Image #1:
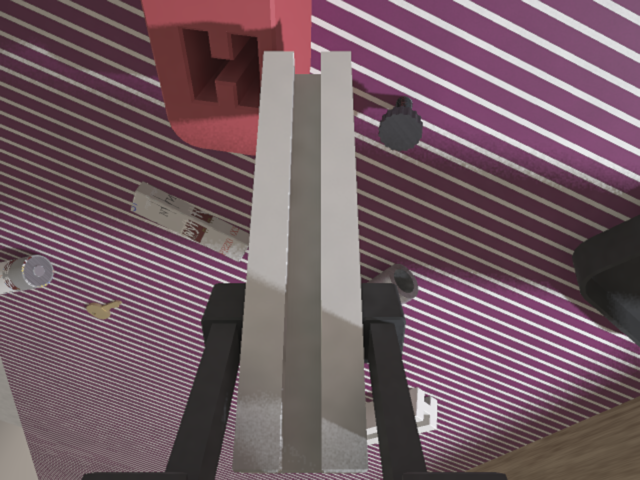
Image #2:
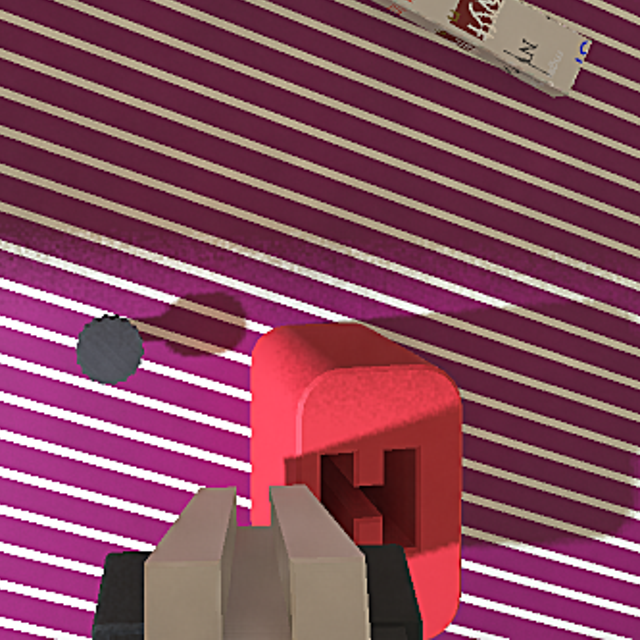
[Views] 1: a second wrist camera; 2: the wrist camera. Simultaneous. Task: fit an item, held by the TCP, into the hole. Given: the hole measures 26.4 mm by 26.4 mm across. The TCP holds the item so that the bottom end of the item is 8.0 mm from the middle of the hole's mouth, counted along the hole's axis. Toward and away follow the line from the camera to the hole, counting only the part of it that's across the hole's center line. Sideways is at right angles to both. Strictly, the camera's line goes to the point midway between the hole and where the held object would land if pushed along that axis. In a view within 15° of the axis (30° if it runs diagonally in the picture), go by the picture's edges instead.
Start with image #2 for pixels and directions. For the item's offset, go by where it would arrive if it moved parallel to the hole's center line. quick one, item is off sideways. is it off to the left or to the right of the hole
to the left

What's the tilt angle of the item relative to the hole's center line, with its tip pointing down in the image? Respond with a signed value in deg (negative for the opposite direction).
+17

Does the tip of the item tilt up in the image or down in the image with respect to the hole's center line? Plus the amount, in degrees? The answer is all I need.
down, 17°

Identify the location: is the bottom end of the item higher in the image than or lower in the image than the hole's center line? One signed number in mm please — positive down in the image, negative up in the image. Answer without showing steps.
+4

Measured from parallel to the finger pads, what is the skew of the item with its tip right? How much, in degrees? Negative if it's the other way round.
0

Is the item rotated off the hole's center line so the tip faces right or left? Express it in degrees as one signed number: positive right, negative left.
+11
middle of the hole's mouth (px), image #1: (223, 71)
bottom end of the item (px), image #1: (308, 82)
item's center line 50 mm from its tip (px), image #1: (306, 215)
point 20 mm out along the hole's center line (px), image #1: (202, 99)
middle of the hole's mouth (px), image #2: (369, 503)
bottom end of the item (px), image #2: (254, 543)
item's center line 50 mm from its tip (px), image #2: (255, 581)
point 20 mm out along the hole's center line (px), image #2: (398, 537)
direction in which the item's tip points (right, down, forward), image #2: [0.02, 0.28, 0.96]
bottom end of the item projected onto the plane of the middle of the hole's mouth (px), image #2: (247, 529)
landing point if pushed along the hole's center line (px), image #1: (313, 71)
